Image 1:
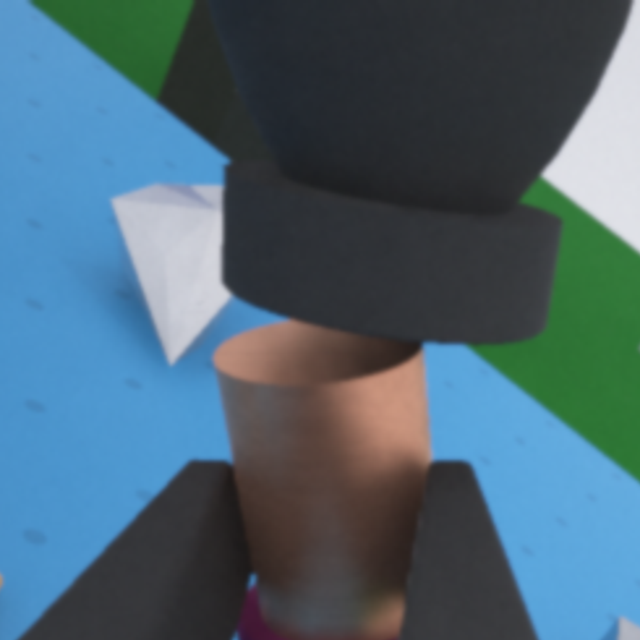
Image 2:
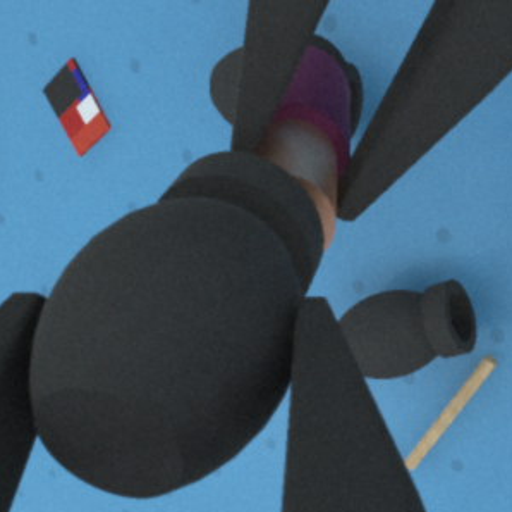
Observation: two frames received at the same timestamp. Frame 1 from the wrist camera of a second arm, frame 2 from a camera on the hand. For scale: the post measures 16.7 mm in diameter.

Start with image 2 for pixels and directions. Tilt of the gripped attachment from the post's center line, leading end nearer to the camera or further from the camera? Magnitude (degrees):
4 degrees nearer
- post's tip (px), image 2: (285, 223)
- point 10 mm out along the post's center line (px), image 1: (302, 218)

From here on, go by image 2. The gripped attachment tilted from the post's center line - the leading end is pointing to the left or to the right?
right

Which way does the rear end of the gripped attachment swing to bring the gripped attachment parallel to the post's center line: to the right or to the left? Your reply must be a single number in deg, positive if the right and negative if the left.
+11
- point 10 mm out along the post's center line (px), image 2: (280, 253)
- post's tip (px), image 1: (319, 347)
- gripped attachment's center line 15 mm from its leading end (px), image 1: (406, 99)
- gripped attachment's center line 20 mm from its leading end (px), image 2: (203, 298)
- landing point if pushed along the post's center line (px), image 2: (248, 221)
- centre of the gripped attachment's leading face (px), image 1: (387, 302)
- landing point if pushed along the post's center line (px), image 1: (390, 336)
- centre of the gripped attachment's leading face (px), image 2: (246, 229)
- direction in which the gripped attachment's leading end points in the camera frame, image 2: [0.20, -0.67, 0.71]
